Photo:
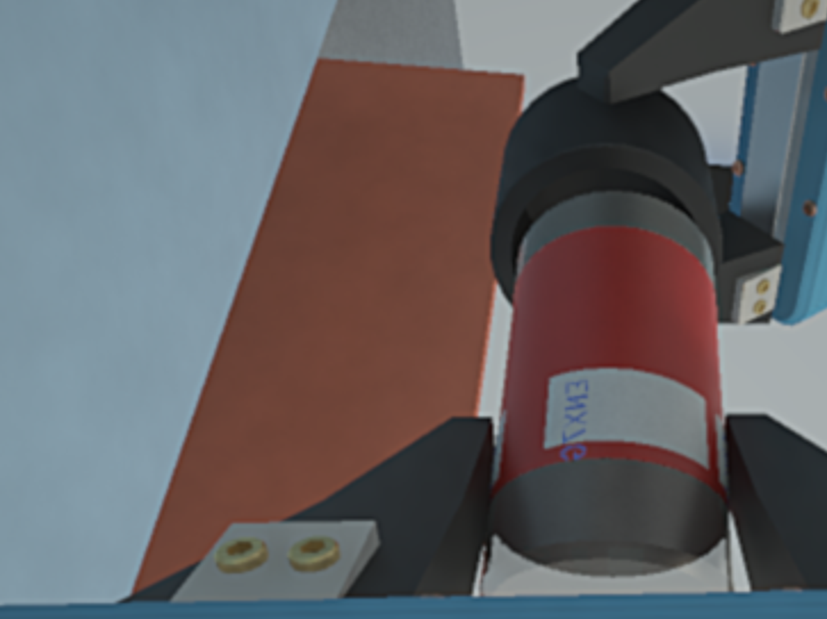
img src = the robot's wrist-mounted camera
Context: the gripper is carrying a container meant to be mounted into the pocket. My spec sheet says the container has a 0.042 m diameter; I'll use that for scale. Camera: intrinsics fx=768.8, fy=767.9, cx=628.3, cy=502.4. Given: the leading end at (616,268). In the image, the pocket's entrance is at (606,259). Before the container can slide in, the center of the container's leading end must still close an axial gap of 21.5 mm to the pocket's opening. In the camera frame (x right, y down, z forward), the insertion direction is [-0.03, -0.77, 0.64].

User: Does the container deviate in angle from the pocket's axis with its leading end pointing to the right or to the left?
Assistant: Right

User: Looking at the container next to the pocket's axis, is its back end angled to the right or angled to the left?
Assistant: Left

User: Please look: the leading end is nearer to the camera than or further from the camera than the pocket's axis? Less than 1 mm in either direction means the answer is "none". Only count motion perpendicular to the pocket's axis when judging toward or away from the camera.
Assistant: Nearer

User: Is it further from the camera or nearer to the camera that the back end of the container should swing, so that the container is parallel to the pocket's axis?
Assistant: Nearer

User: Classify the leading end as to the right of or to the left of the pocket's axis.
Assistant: Right

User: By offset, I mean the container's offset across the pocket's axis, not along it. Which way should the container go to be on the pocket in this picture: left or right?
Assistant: left

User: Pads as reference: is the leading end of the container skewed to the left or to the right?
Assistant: Right

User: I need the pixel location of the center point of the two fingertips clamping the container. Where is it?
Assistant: (609,445)

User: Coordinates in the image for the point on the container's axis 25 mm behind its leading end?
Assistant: (613,354)

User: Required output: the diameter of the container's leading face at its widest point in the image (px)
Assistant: 174

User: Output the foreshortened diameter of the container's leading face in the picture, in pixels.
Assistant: 135

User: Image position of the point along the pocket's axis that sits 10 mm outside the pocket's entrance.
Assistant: (607,283)

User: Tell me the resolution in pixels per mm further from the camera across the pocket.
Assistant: 3.5

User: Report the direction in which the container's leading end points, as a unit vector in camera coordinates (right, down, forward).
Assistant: [0.01, -0.86, 0.52]

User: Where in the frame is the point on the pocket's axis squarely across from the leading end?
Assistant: (607,312)

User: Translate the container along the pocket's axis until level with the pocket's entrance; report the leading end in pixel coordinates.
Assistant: (614,215)

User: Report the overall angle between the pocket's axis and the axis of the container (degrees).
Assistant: 9
